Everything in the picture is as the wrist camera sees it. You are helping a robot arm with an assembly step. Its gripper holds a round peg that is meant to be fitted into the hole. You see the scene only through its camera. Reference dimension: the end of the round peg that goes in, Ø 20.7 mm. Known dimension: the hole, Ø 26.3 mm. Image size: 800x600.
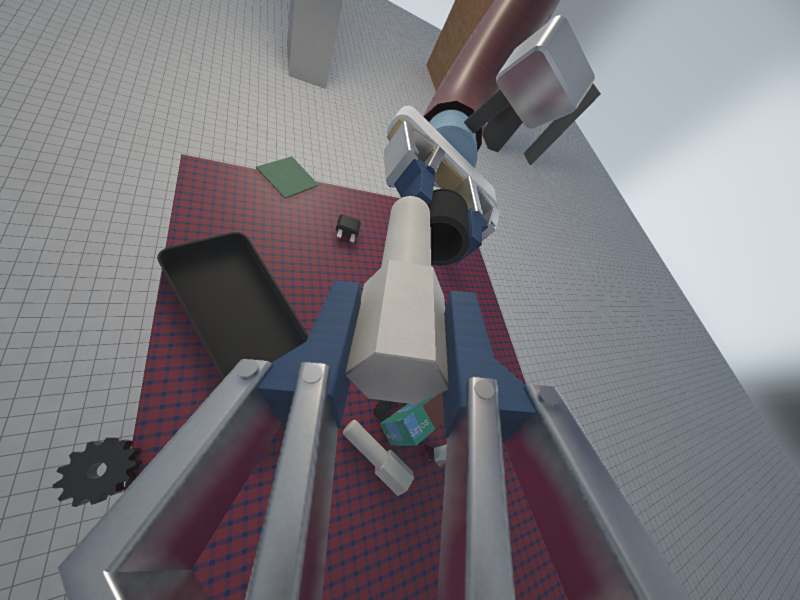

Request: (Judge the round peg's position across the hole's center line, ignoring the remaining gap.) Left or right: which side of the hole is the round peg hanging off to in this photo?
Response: left
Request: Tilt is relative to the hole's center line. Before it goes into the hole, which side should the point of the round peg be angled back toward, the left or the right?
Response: It should be angled back toward the right.
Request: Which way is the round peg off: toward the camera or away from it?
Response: Toward the camera, 17.3 mm.
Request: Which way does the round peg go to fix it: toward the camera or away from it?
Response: Away from the camera, 17.3 mm.
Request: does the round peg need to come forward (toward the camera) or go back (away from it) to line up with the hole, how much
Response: back, 17.3 mm
